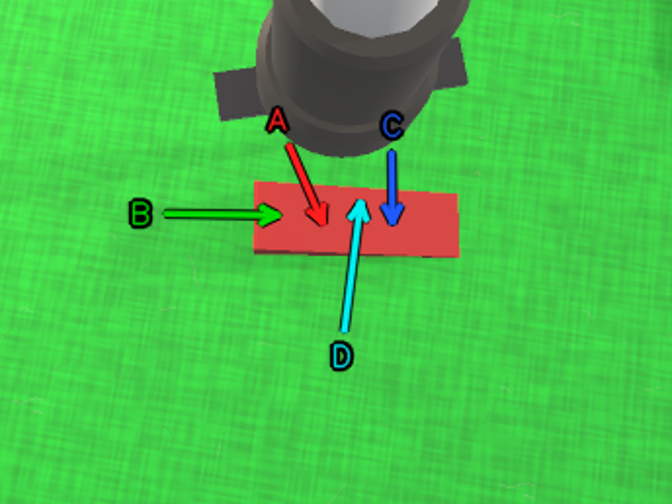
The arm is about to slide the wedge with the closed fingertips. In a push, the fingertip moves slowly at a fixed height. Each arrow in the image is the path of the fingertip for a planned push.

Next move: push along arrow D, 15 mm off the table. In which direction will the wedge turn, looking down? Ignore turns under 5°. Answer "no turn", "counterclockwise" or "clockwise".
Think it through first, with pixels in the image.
The push goes from (344, 330) to (360, 202).
In the image, it goes mostly up.
The center of mass is at (329, 221).
The push's line passes right of the center of mass.
Pushing up, right of the center of mass, turns it counterclockwise.
Answer: counterclockwise
